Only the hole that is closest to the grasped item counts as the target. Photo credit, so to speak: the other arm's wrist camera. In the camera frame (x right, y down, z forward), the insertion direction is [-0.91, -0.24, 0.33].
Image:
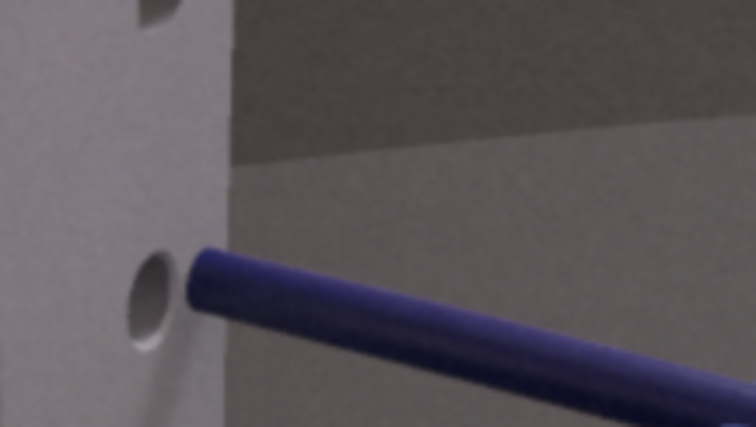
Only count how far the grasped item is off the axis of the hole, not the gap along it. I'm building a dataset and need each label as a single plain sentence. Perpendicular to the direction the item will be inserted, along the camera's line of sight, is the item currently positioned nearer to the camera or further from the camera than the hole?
It is positioned further from the camera.
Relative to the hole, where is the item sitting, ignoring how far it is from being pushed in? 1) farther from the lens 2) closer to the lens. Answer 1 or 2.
1
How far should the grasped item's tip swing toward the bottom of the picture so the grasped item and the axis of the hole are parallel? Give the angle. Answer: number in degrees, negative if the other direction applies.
2.2
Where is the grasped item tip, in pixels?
(202, 279)
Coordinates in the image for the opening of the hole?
(153, 300)
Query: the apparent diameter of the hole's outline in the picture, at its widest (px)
90
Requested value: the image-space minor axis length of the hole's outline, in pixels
43
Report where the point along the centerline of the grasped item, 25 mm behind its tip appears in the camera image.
(429, 336)
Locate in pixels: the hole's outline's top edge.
(162, 256)
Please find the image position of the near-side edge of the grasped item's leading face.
(187, 276)
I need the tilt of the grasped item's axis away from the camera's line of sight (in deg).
62.6
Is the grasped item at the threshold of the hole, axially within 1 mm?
Yes
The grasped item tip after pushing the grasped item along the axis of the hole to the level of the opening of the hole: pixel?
(200, 278)
